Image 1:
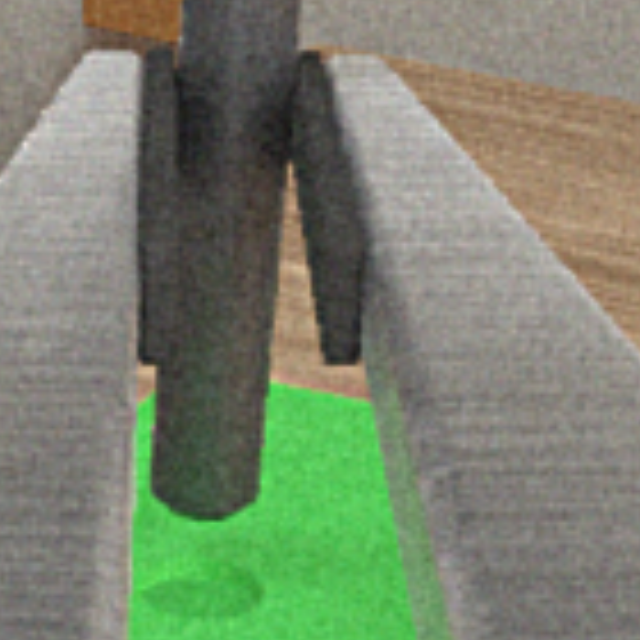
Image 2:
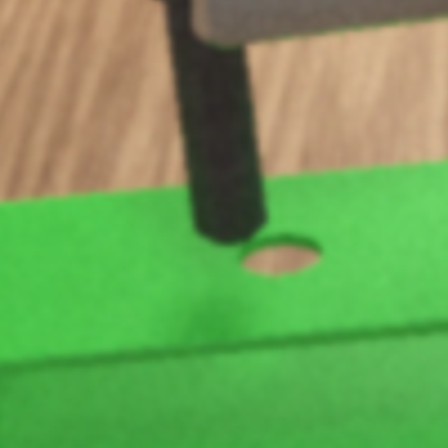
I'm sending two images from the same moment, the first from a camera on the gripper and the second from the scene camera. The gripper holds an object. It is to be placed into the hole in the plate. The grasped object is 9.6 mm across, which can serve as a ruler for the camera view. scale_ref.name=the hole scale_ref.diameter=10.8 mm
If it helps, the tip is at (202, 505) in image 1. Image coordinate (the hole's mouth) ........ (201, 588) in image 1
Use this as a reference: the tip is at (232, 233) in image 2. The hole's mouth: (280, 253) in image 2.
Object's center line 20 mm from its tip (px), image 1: (219, 289)
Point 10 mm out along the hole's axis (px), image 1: (208, 483)
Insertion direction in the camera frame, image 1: [-0.06, 0.97, 0.23]
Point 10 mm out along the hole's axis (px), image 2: (272, 182)
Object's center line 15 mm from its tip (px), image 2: (217, 125)
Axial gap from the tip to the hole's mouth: 5 mm
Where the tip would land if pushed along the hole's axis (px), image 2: (235, 267)
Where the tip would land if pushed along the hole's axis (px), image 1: (199, 553)

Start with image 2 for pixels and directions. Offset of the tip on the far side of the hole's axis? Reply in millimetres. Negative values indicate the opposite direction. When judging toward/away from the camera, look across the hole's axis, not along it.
-3

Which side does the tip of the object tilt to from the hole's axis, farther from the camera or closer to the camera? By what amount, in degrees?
0°

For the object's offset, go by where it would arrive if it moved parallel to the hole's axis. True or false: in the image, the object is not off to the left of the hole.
False

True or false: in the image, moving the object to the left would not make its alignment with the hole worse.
False
